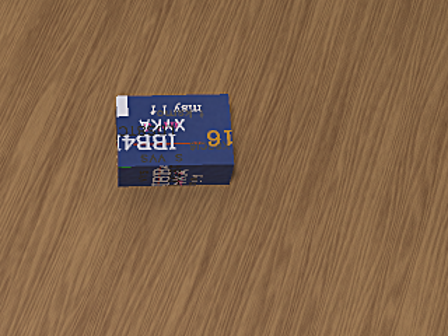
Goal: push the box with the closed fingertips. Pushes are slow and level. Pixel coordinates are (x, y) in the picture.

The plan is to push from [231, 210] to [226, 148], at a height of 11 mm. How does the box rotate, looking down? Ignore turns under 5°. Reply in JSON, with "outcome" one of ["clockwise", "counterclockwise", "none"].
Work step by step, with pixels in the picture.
In the picture, it goes mostly up.
The center of mass is at [173, 140]. Projected to the push's height, it's at [172, 144].
The push's line passes right of the center of mass.
Pushing up, right of the center of mass, turns it counterclockwise.
Answer: {"outcome": "counterclockwise"}
